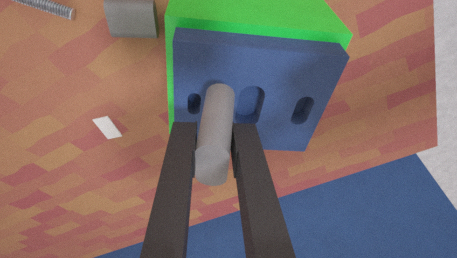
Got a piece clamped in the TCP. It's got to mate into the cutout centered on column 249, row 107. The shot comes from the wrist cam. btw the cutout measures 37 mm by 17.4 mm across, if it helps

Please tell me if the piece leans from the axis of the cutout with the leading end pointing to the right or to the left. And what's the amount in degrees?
Right, 7 deg
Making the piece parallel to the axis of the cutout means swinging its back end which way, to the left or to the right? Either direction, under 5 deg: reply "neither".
Right
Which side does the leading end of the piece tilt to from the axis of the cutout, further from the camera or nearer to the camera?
Nearer
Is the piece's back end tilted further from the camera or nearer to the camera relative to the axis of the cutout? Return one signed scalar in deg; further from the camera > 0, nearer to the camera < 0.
3
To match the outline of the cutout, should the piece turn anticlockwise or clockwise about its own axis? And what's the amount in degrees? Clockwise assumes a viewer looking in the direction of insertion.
Clockwise, 3 deg
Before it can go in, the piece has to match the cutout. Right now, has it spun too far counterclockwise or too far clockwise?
counterclockwise
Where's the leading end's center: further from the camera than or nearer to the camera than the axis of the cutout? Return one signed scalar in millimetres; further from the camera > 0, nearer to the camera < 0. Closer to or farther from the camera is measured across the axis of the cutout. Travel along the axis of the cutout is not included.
-15.8
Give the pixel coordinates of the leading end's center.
[219, 106]
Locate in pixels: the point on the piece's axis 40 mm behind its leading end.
[212, 160]
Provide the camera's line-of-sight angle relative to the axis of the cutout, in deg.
41 deg
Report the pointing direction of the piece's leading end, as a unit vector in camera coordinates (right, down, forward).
[0.07, -0.74, 0.67]
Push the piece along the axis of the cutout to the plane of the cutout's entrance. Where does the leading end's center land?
[219, 92]
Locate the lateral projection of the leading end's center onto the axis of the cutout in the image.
[251, 122]
